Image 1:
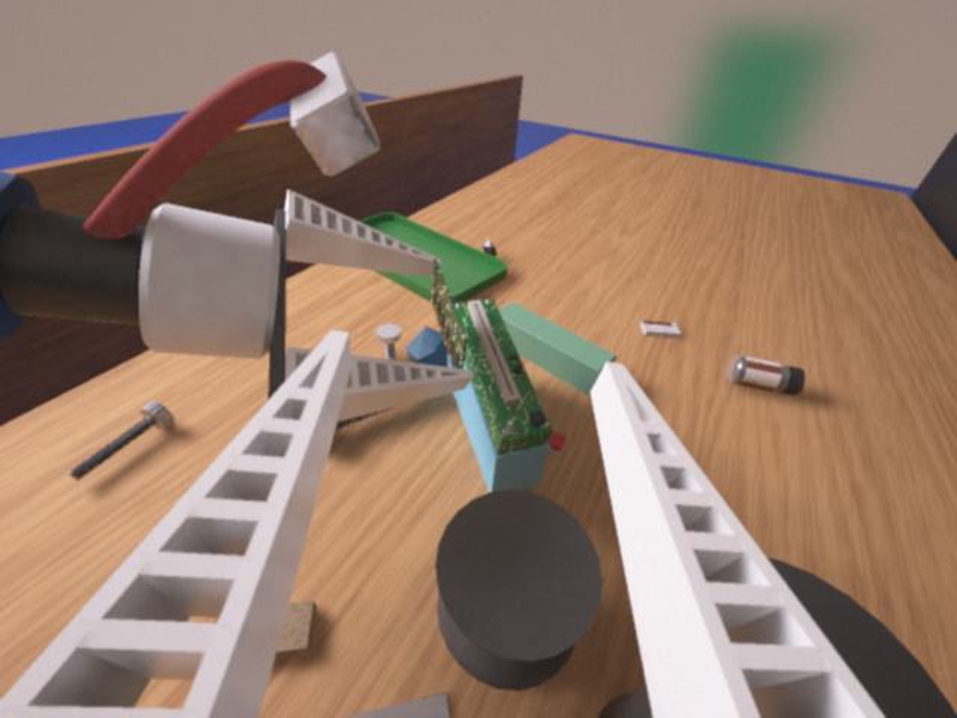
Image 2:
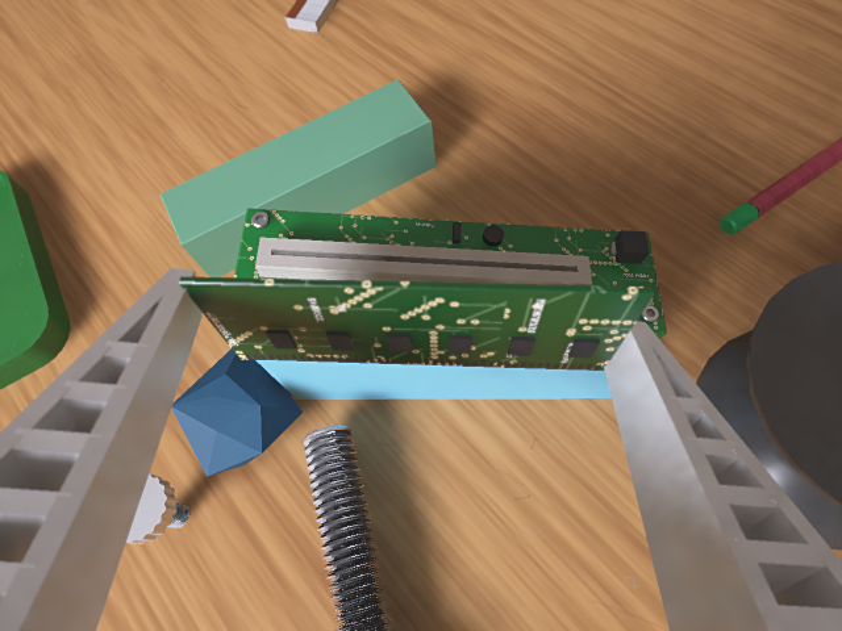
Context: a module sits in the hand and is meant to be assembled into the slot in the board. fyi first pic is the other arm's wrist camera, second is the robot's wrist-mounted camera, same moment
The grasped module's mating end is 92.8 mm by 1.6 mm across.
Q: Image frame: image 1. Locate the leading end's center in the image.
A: [444, 339]

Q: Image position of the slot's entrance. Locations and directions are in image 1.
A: [492, 345]

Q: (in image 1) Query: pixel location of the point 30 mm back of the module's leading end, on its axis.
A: [447, 305]

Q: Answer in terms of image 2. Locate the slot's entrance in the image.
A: [426, 260]

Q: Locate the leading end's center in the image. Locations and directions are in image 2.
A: [418, 362]

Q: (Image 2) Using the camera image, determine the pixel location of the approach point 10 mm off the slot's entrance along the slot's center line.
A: [429, 243]

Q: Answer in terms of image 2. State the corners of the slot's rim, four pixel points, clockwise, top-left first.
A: [278, 249], [571, 266], [571, 271], [277, 255]

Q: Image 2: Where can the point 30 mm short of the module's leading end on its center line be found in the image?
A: [412, 305]

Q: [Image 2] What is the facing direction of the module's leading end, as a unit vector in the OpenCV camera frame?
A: [0.05, 0.48, 0.88]

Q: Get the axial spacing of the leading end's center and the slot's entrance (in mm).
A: 11 mm

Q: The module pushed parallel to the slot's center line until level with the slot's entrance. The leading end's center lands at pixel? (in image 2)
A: [415, 376]

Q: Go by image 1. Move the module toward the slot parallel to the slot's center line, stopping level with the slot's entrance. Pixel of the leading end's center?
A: [444, 349]

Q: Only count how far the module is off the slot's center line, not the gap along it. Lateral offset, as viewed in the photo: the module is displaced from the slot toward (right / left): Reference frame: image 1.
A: Left

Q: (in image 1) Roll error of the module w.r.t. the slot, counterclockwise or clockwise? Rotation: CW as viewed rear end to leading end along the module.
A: clockwise

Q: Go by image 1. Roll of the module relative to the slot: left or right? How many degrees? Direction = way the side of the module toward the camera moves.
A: left, 1.5°

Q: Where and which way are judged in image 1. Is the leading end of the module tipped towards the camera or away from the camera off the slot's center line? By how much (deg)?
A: towards, 7.1°

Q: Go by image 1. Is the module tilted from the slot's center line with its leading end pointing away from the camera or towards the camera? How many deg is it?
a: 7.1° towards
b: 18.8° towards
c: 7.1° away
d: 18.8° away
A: a

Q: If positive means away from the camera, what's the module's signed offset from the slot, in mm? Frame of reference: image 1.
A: -11 mm
